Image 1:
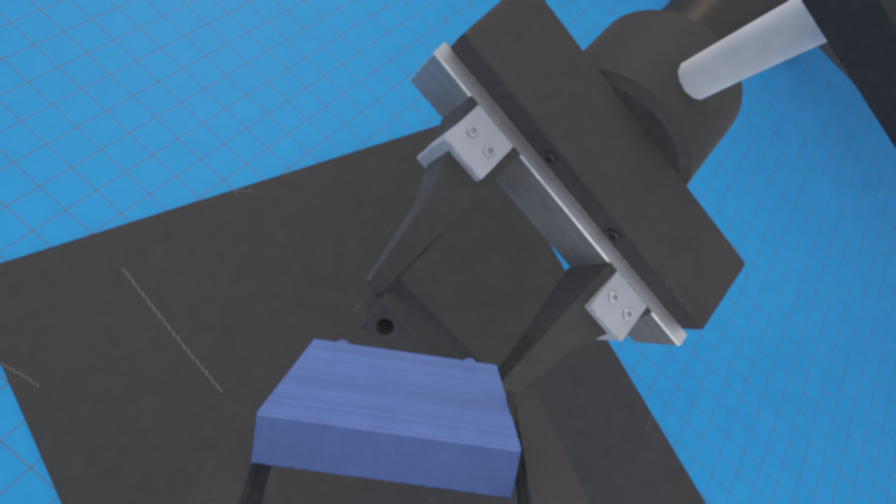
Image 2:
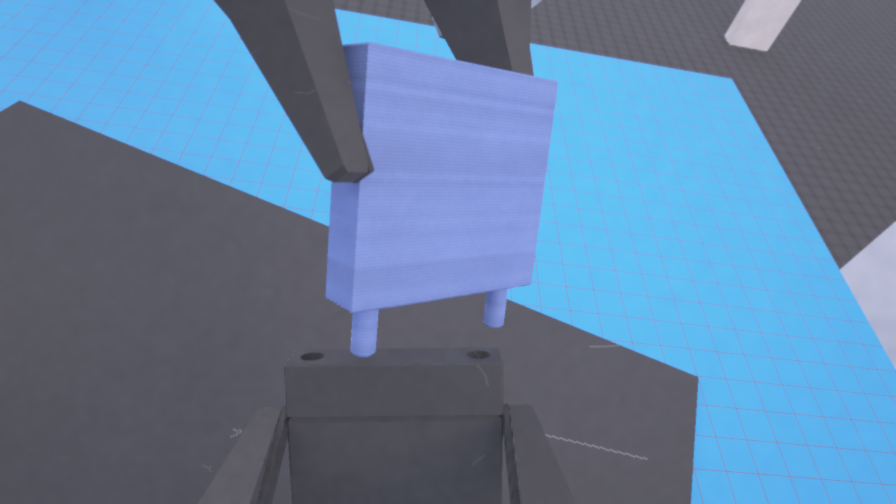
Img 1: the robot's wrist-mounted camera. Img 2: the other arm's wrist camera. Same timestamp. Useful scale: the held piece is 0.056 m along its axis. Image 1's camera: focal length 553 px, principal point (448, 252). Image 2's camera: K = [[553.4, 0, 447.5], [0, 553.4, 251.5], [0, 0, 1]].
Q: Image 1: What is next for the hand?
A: Swing the held piece's back end 6 deg to the far side, pivoting on its leading end. Roll it 40 deg clockwise, as seen from its back end. Shift the held piece 6.1 mm right and 5.6 mm to the far side. Then slide it straight in.
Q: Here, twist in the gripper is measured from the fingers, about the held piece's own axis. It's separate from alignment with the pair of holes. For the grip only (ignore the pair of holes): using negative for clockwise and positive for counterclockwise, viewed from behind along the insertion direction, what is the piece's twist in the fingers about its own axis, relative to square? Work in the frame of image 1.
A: -9°
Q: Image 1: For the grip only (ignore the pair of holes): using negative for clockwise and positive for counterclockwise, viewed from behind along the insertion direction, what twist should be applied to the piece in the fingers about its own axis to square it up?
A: 9°
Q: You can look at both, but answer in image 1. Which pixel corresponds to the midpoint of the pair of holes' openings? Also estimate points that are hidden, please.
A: (426, 369)
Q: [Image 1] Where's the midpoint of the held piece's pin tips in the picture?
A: (405, 356)
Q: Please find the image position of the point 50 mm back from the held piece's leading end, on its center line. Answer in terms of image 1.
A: (389, 441)
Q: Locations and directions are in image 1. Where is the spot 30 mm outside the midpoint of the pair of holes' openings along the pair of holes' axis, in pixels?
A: (427, 426)
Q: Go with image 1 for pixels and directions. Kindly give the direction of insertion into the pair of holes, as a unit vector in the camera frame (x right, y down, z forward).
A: [-0.04, -0.24, 0.97]
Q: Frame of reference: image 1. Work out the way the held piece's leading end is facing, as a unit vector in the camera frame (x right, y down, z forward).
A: [-0.01, -0.13, 0.99]
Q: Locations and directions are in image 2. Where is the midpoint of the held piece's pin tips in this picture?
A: (434, 337)
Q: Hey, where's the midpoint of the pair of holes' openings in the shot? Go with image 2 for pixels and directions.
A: (395, 355)
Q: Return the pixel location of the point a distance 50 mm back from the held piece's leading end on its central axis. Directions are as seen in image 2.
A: (457, 96)
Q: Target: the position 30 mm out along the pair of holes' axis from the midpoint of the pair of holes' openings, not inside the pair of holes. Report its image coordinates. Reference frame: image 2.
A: (392, 215)
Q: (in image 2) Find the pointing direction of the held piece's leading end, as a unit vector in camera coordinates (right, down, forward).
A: [-0.10, 0.97, 0.21]
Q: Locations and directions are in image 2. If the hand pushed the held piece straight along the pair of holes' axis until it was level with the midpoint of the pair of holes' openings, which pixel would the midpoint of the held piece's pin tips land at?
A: (434, 354)
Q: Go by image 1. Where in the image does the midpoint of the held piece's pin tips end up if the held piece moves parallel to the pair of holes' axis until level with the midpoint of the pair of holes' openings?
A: (406, 350)
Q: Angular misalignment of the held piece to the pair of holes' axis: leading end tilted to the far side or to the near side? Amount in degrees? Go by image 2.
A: Far side, 3 deg
